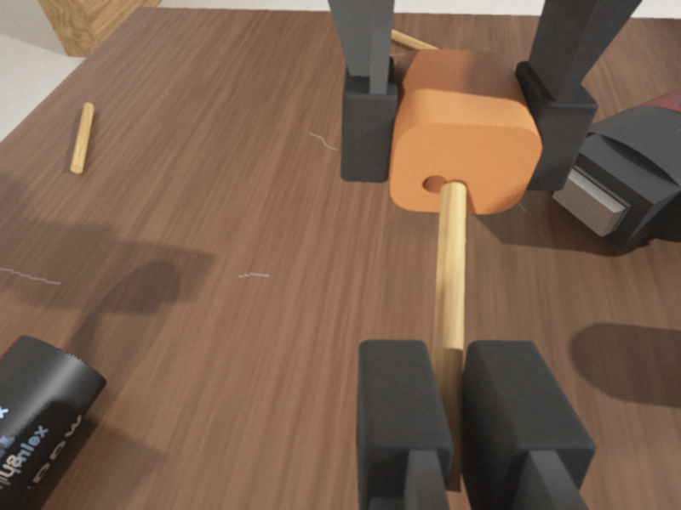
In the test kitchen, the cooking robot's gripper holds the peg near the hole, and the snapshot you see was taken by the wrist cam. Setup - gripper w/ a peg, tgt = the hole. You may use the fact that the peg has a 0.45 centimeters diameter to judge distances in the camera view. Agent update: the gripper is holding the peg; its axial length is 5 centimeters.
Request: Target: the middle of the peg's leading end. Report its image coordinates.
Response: (453, 189)
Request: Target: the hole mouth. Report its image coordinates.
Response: (434, 184)
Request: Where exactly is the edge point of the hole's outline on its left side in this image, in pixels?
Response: (421, 187)
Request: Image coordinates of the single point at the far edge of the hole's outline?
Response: (436, 194)
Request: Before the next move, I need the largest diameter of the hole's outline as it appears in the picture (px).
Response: 26 px
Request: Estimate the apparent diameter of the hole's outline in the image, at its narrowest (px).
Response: 19 px
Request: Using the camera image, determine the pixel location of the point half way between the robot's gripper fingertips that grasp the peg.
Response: (439, 392)
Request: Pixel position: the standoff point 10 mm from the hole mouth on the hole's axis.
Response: (439, 223)
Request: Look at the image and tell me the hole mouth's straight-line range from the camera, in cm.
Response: 8.6 cm
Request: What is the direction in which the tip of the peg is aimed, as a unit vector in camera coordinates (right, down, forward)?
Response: [0.14, -0.89, 0.44]
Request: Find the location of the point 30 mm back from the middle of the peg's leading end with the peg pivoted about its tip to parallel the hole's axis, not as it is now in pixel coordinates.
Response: (475, 331)
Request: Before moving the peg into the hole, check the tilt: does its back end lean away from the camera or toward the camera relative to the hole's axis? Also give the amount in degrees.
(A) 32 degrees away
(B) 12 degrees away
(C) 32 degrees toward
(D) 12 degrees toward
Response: B
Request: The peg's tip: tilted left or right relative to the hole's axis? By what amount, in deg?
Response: Right, 8 degrees
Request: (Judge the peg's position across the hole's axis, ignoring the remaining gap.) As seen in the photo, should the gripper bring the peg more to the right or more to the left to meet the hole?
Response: It should bring it more to the left.
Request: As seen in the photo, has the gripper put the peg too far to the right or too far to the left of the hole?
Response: It has put it too far to the right.
